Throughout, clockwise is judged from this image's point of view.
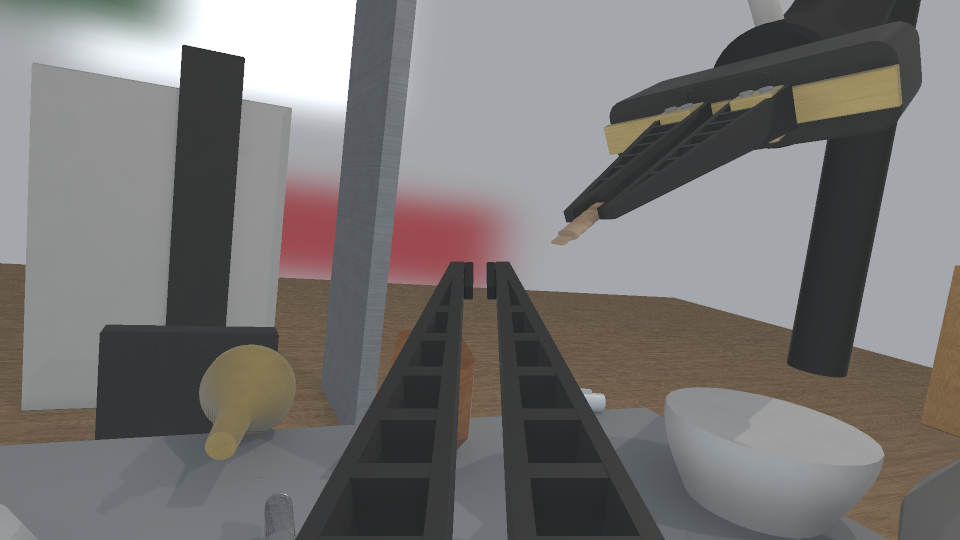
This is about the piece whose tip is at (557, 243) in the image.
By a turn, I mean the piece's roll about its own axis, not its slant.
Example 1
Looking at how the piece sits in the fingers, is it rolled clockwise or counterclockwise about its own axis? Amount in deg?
clockwise, 12.6°
